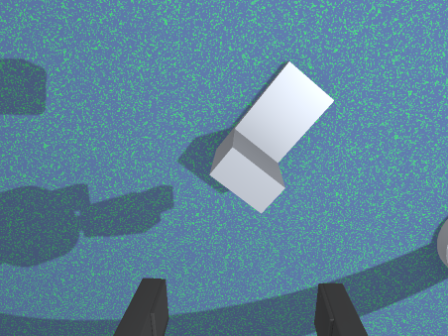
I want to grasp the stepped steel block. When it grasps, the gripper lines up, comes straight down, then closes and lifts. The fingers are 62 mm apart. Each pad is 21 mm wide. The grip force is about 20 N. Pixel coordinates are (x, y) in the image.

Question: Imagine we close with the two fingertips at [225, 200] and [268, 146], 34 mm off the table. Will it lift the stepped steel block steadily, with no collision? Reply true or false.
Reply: true
